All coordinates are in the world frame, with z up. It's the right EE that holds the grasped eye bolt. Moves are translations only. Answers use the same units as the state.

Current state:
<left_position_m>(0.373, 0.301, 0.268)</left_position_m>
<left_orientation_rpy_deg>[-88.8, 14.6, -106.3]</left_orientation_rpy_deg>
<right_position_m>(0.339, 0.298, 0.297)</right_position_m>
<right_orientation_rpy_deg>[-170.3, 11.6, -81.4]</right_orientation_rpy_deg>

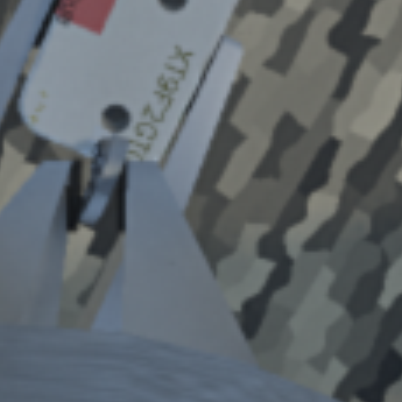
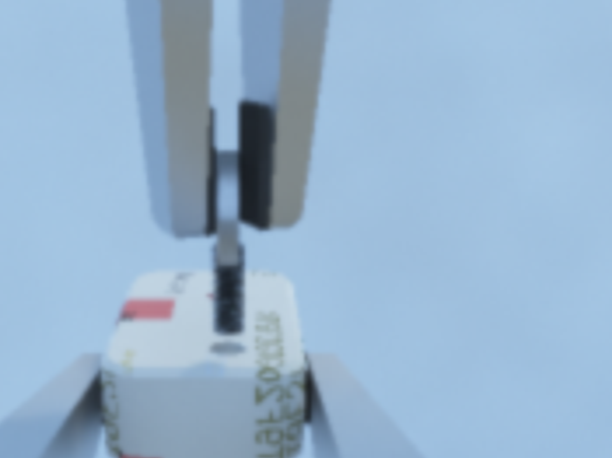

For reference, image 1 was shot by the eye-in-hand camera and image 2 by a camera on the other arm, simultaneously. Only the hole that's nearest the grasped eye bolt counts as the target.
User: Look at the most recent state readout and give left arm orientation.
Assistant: [-88.8, 14.6, -106.3]
